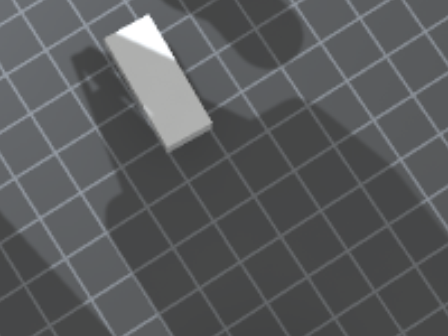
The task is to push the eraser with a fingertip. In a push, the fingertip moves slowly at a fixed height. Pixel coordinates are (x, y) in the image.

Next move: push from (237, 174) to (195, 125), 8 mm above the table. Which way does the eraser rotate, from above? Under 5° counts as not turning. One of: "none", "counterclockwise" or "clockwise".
none
